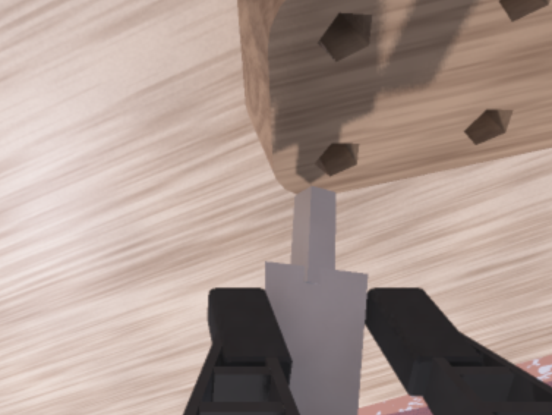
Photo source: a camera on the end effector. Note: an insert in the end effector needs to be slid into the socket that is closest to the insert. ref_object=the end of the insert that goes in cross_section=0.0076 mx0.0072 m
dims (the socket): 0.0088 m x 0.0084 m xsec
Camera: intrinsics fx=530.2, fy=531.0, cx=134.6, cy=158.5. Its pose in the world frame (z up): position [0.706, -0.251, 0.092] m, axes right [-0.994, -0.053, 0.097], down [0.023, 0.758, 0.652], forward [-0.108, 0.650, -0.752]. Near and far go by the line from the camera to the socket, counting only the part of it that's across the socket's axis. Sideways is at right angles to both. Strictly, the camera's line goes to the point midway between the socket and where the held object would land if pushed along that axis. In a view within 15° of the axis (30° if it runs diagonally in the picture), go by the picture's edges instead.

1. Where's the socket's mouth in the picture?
(338, 158)

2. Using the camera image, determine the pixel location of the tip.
(316, 196)

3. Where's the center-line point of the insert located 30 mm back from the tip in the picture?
(311, 356)

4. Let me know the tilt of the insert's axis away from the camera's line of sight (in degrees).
57.1°

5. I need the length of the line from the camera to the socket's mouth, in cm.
10.7 cm

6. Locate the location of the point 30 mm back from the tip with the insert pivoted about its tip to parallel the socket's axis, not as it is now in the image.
(388, 341)

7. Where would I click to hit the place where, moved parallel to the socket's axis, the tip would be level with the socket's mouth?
(309, 182)

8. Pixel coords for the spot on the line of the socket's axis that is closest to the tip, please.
(346, 173)

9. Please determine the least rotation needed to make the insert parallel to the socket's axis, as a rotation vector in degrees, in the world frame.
[15, -17, 0]

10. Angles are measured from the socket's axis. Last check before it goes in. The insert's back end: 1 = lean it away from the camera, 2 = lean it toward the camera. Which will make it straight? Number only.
2

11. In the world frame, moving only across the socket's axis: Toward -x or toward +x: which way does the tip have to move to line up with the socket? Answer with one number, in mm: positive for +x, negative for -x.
-4.1

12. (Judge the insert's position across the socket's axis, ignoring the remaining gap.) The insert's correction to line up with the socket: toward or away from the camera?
Toward

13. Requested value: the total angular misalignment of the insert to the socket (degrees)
23.1°
